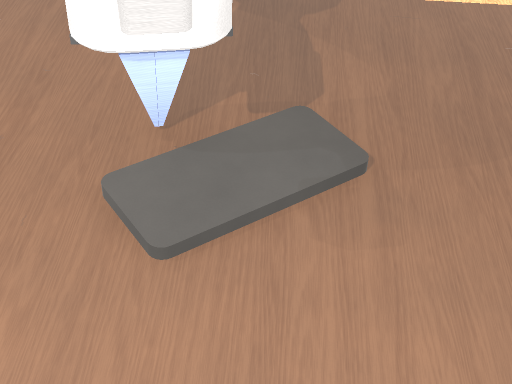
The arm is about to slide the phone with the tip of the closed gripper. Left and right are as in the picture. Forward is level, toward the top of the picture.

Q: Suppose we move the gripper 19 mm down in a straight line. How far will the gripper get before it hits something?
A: About 6 mm
